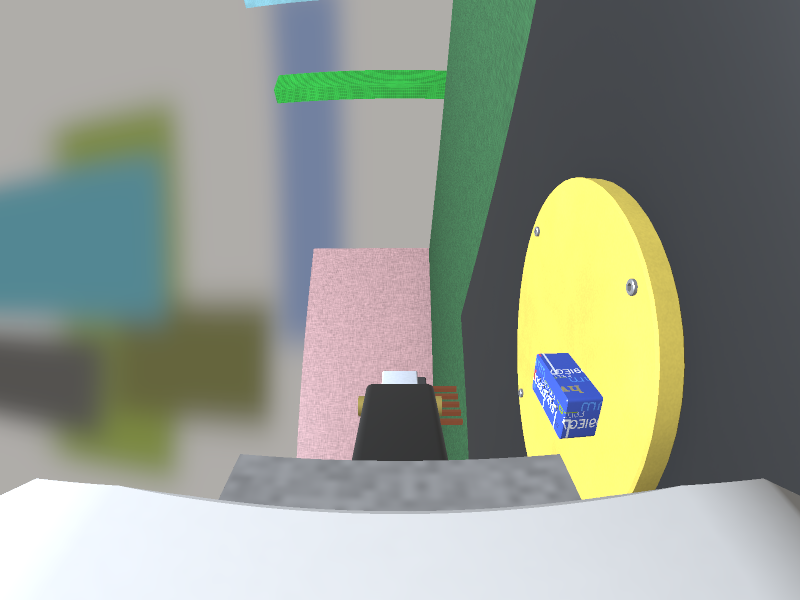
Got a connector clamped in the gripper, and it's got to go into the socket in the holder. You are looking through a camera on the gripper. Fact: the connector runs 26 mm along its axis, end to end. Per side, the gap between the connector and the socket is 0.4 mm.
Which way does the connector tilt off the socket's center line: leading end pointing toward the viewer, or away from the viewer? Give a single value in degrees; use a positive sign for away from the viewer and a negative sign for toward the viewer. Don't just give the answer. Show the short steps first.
If it were straight, the connector would be seen about 82° from end-on
It's seen about 83° from end-on
Its tail end leans 83 - 82 = 1° away from the viewer, so its leading end points toward the viewer
Answer: -1
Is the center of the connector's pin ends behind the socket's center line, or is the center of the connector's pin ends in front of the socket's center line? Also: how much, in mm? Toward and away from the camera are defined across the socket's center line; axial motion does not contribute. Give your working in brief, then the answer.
Leading end at (459, 404), socket at (547, 393)
Gap along the axis ≈ 33.1 mm
Pushed straight in, it lands at (554, 400)
Its miss has a component of 6.5 px toward the viewer
Scale that way ≈ 0.93 px/mm
Offset = 6.5 / 0.93 = 7.0 mm
Answer: 7.0 mm in front
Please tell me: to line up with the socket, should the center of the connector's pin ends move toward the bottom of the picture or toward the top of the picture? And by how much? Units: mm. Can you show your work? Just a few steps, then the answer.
Leading end at (459, 404), socket at (547, 393)
Gap along the axis ≈ 33.1 mm
Pushed straight in, it lands at (554, 400)
Its miss has a component of 7.6 px toward the bottom of the picture
Scale that way ≈ 2.84 px/mm
Offset = 7.6 / 2.84 = 2.7 mm
Answer: 2.7 mm up
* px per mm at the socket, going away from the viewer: 0.9
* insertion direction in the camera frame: [1.00, 0.00, 0.00]
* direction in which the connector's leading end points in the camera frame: [1.00, 0.02, -0.01]
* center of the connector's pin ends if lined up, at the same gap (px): (456, 396)
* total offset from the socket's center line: 7.4 mm
